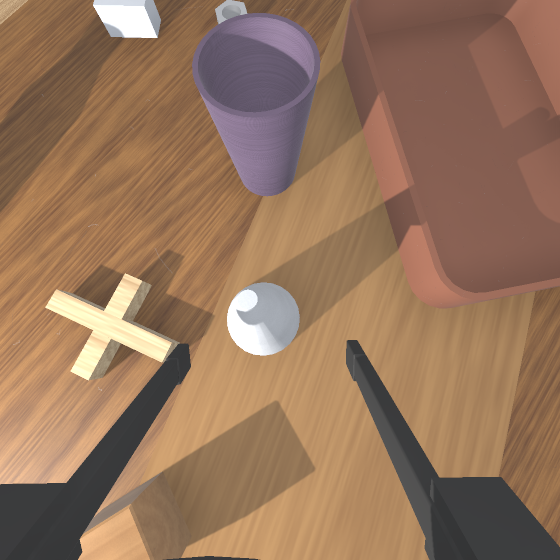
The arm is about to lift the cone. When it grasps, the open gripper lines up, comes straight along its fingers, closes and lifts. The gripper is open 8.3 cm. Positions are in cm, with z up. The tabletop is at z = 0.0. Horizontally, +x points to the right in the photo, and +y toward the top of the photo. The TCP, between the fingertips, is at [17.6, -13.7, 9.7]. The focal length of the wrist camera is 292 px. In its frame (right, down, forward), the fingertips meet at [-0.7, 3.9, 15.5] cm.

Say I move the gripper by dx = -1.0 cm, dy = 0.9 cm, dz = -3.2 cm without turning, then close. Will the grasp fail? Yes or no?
Yes
